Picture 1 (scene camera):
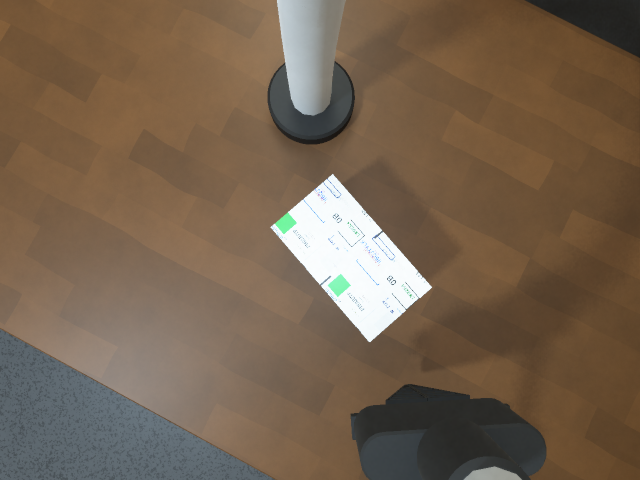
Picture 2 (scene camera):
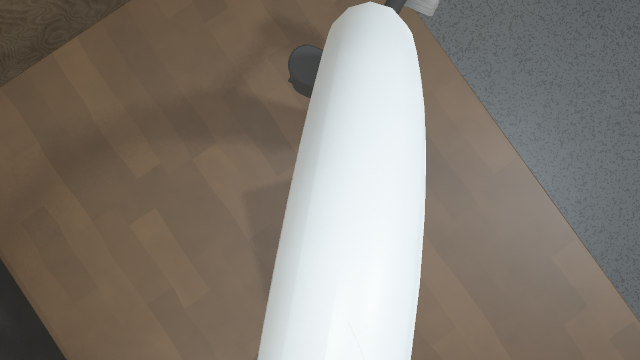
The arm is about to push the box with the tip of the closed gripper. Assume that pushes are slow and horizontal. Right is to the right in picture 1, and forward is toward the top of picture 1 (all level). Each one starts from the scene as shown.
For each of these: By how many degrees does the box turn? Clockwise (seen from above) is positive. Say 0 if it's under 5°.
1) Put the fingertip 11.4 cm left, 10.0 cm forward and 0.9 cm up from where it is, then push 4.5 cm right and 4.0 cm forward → 36
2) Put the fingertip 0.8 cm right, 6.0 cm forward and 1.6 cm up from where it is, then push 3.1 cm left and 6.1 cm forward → -16
